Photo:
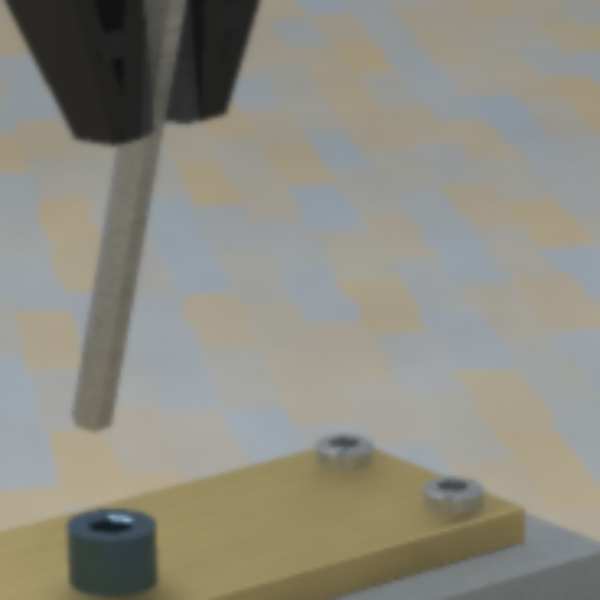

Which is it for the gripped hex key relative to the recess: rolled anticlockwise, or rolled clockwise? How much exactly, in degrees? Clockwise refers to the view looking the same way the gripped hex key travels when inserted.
Unclear from this view: somewhere between 22 degrees clockwise and 14 degrees anticlockwise. A closer look or another angle would help.
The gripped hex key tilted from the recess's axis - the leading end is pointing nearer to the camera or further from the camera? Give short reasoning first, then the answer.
If it were straight, the gripped hex key would be seen about 71° from end-on
It's seen about 58° from end-on
Its top leans 71 - 58 = 13° nearer to the camera, so its leading end points further from the camera
Answer: Further
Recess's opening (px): [111, 524]
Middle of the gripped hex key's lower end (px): [91, 422]
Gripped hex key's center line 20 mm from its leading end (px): [119, 260]
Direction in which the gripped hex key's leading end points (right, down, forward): [-0.09, 0.88, 0.46]
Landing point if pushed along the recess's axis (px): [95, 523]
